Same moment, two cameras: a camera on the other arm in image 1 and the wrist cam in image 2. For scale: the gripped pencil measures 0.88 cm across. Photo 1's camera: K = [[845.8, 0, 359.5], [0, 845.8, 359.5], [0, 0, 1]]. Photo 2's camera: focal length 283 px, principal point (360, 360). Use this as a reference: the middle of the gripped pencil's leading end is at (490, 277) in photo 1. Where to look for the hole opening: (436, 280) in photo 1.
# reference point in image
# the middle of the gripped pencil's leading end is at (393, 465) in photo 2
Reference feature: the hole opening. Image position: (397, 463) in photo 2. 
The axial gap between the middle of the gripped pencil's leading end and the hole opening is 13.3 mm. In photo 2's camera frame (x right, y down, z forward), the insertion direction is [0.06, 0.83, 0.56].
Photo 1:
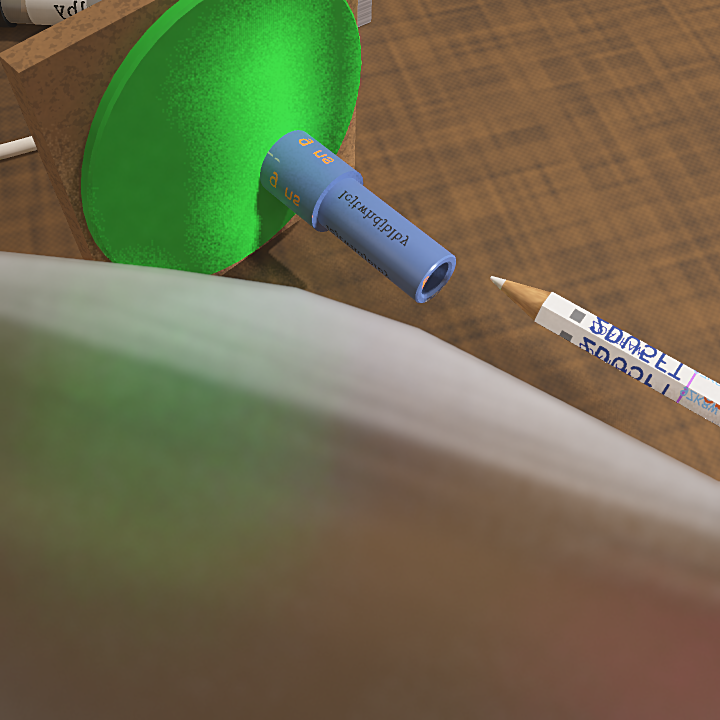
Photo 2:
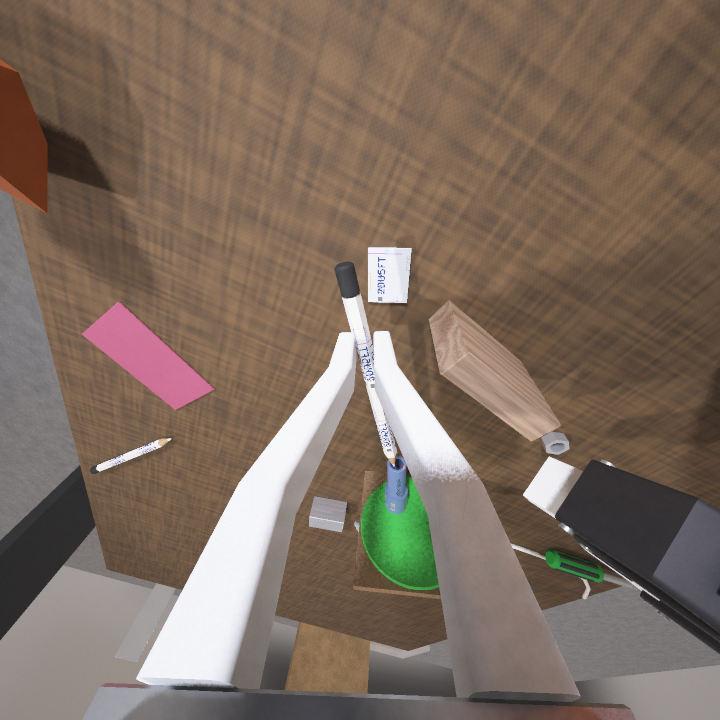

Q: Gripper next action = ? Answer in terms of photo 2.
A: Swing the gripped pencil's tail end 9.2 degrees right, pivoting on its leading end. Move the gripped pencil 2.1 mm right and 11.7 mm away from the camera. Then push it straight in.
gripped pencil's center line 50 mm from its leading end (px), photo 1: (691, 389)
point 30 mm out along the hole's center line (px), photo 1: (530, 354)
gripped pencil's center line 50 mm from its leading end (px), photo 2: (381, 415)
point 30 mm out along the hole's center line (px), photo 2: (397, 436)
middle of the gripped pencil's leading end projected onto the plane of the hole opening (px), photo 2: (393, 477)
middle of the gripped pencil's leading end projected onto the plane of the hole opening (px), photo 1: (448, 245)
